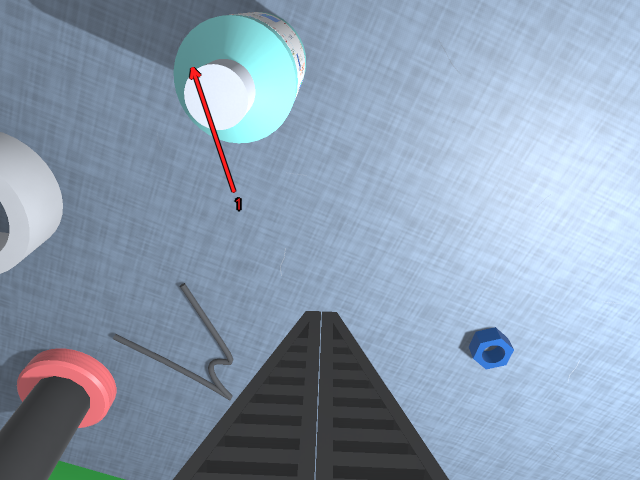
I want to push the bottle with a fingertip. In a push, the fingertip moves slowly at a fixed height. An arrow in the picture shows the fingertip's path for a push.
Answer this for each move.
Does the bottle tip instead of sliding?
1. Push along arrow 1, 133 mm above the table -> Yes
